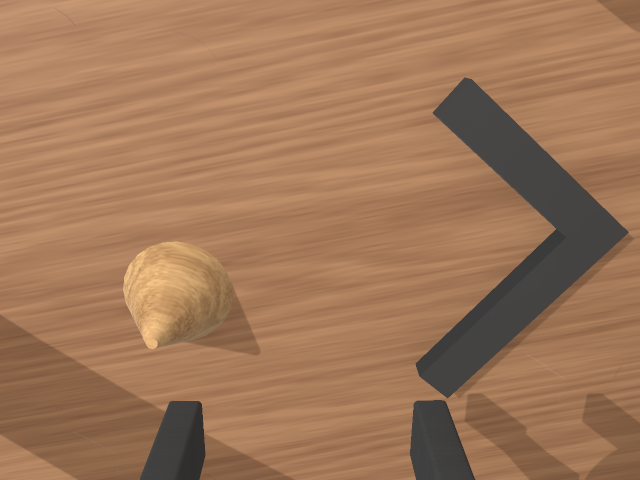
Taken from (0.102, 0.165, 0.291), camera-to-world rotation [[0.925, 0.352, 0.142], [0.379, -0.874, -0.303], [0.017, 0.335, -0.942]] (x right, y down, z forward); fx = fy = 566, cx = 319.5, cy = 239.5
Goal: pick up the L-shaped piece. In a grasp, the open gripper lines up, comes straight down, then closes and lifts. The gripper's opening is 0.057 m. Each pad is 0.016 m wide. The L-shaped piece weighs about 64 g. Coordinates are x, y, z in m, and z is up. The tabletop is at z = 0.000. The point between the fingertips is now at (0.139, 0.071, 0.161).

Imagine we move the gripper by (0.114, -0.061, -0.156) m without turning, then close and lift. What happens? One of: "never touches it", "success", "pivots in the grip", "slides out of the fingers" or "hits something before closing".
slides out of the fingers

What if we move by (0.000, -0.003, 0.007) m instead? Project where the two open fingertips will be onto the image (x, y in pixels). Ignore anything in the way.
(195, 456) and (410, 455)

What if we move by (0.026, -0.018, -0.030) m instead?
(276, 435) and (443, 434)

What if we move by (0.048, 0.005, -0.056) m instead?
(356, 361) and (507, 361)

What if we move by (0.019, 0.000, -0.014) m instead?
(272, 418) and (460, 418)

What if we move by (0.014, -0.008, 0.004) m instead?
(241, 477) and (447, 476)

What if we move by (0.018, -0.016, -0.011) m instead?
(250, 464) and (436, 463)

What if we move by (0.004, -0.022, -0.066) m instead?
(224, 366) and (368, 366)

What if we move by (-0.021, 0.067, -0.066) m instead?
(240, 133) and (406, 134)
